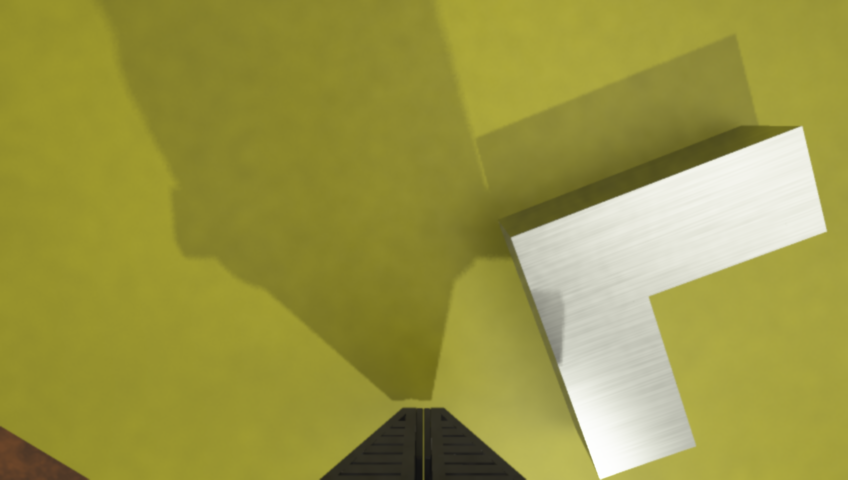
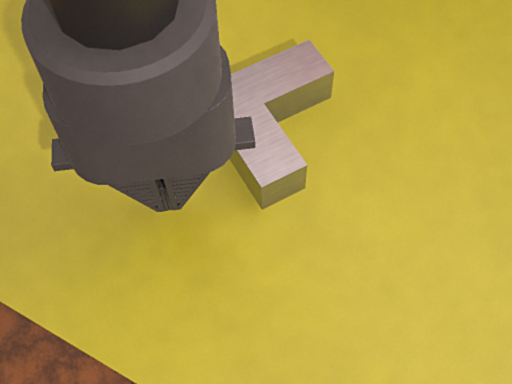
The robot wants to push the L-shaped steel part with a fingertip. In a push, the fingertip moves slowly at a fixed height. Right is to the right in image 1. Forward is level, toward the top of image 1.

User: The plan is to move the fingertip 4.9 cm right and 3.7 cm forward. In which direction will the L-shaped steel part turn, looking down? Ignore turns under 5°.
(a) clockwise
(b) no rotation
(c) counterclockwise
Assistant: b

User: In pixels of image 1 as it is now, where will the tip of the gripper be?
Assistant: (599, 309)

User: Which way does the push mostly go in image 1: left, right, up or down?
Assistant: right

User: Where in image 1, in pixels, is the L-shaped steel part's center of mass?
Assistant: (632, 283)

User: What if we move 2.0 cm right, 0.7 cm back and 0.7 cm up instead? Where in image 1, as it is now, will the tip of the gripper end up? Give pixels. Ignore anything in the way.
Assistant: (493, 463)
